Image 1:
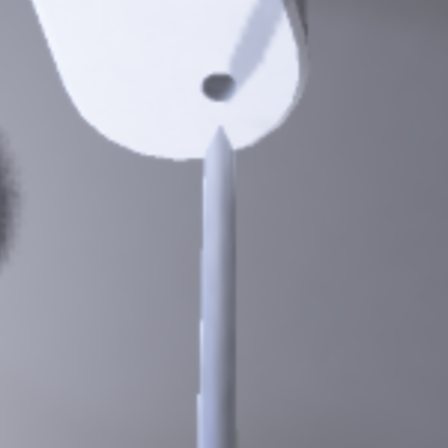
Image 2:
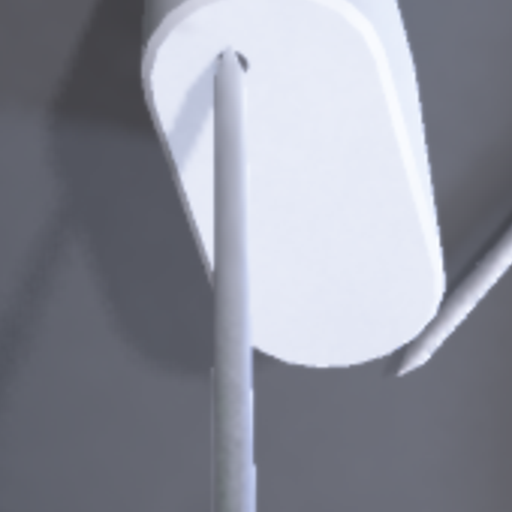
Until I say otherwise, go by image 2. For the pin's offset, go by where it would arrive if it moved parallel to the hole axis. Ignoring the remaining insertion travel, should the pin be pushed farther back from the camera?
Yes.
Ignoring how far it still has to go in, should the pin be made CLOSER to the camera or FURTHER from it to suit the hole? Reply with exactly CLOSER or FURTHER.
FURTHER
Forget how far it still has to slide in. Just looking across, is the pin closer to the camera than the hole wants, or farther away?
closer
